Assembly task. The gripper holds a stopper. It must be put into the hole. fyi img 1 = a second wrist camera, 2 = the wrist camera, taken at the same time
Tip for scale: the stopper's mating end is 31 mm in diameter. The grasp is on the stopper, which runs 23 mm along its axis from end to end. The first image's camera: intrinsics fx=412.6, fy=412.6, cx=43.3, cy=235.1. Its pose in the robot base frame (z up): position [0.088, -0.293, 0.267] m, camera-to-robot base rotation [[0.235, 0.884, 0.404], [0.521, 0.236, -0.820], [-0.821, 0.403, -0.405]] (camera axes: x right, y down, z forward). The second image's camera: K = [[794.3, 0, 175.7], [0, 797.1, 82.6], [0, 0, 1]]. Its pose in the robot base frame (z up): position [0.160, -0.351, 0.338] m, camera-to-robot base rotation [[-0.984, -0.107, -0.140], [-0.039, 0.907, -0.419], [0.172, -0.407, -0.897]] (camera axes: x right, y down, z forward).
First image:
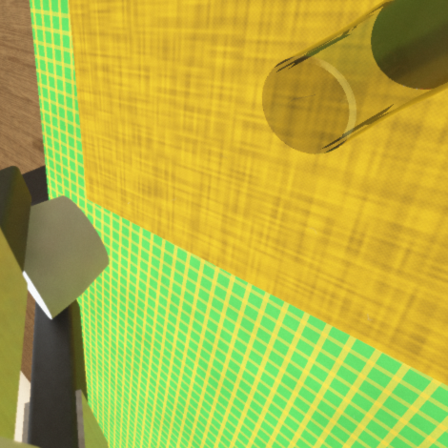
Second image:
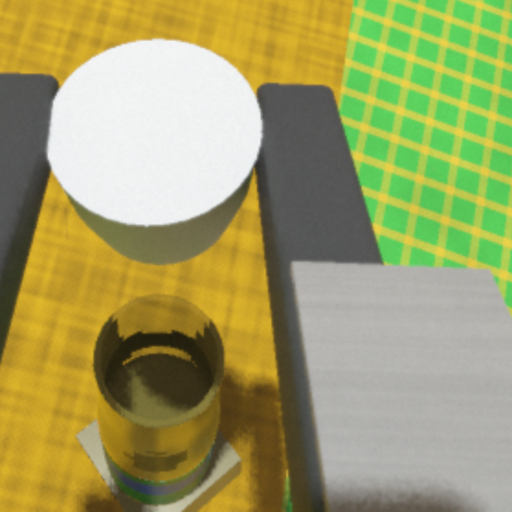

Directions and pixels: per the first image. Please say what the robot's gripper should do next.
Tilt the stopper's rear end 4° up in the image, pivoting on its leading end. Shift the stopper 1 mm down in the image and 1 mm closer to the camera. Then guide it straight in.
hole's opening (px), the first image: (303, 107)
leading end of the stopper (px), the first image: (83, 231)
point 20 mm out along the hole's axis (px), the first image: (258, 133)
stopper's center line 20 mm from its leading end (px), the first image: (29, 267)
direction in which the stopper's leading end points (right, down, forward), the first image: [0.83, -0.54, 0.16]
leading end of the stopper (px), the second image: (162, 195)
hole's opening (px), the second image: (159, 357)
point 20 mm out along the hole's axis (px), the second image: (159, 332)
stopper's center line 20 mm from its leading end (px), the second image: (154, 136)
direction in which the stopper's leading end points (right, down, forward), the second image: [0.05, 0.57, 0.82]
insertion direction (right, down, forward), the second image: [-0.02, 0.59, 0.81]
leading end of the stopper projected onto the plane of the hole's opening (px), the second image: (159, 353)
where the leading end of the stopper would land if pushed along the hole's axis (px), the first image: (300, 107)
